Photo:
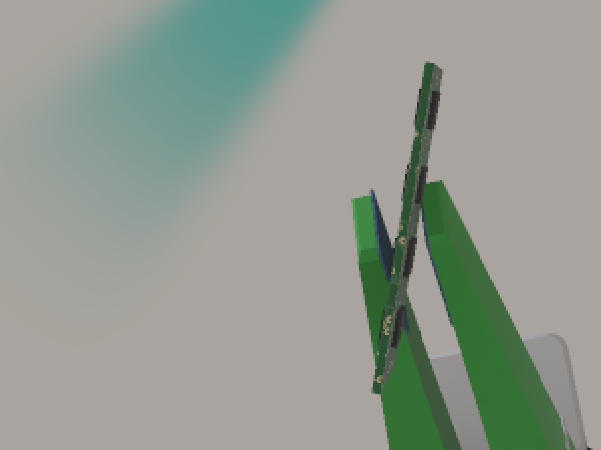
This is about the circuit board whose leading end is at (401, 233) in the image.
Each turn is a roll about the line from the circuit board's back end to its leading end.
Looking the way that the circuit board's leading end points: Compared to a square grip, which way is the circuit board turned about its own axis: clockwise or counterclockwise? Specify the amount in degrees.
22° counterclockwise
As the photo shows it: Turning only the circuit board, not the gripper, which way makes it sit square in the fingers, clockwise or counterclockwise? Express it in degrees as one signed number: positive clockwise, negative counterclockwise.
-22
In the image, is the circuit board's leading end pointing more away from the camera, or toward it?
toward
